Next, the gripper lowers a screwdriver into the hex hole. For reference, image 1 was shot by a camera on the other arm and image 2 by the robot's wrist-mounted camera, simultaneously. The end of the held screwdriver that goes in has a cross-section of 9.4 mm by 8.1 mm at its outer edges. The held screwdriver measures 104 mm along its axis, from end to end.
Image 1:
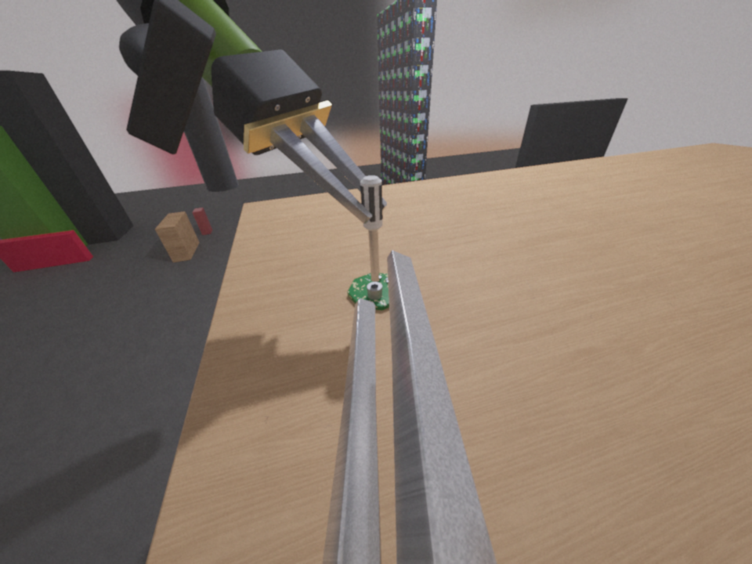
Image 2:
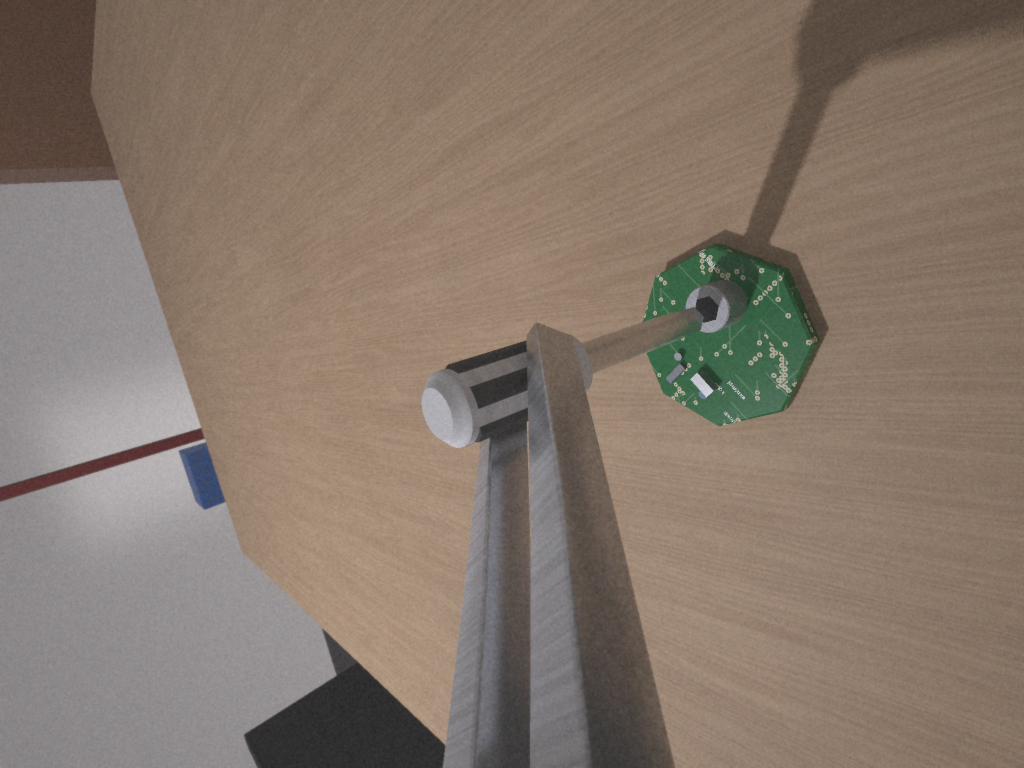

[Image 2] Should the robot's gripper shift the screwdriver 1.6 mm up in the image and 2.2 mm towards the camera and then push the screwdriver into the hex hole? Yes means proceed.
Yes. It's already straight, so go ahead.
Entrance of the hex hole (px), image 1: (374, 286)
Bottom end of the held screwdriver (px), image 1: (375, 280)
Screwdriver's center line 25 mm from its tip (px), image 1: (374, 259)
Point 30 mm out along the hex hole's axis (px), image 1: (373, 262)
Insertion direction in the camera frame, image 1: [0.04, 0.80, 0.60]
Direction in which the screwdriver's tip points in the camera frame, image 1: [0.04, 0.80, 0.60]
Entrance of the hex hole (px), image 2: (706, 309)
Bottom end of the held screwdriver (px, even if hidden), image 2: (692, 319)
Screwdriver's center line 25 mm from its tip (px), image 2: (648, 335)
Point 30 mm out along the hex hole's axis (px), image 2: (654, 328)
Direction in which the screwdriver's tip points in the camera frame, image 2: [0.75, -0.27, 0.61]
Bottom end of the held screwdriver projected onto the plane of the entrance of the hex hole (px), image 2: (702, 315)
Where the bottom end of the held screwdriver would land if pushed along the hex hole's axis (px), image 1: (375, 284)
